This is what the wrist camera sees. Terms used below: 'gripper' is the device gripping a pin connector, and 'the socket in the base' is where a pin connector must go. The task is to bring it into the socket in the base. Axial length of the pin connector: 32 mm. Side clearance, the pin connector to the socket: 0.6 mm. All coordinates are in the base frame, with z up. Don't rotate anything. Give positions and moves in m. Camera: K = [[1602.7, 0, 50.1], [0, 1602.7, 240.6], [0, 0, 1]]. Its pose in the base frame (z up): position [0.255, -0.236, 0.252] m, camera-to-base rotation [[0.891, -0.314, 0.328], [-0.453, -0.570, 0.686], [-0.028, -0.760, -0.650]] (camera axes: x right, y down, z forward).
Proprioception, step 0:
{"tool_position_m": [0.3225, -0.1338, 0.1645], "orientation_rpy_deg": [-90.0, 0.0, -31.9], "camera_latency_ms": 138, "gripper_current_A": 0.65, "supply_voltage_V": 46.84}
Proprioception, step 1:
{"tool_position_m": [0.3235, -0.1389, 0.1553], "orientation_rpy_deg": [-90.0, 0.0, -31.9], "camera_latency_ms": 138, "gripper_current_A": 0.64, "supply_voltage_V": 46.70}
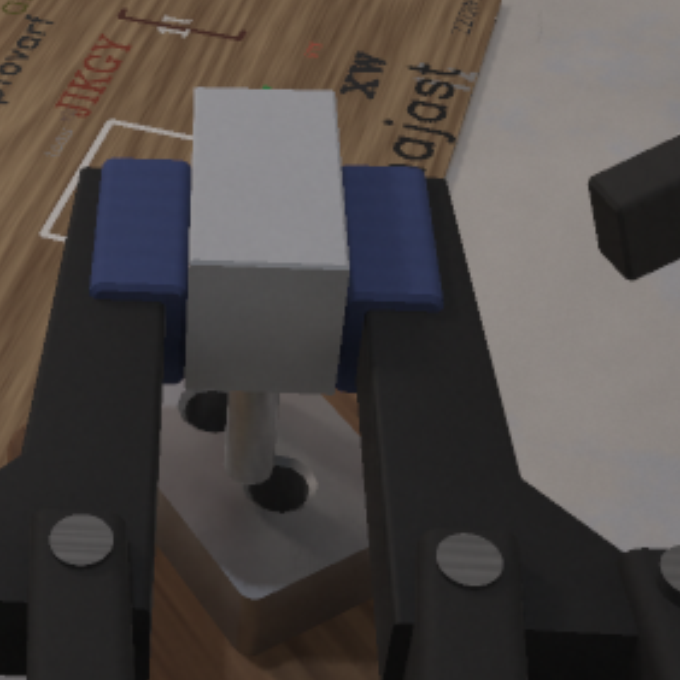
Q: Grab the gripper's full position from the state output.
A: [0.3235, -0.1389, 0.1553]
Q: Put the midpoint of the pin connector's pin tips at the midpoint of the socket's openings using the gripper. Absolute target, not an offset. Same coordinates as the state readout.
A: [0.3232, -0.1392, 0.1524]
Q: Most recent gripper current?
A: 0.64 A
